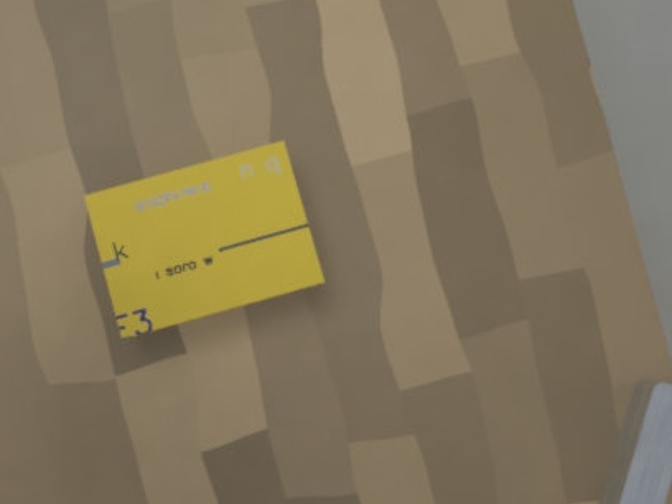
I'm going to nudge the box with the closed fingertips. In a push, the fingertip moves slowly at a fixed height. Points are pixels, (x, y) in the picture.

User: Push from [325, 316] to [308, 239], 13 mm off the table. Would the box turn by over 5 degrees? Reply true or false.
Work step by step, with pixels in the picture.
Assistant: In the picture, it goes mostly up.
The center of mass is at [206, 241].
The push's line passes right of the center of mass.
Pushing up, right of the center of mass, turns it counterclockwise.
Answer: true
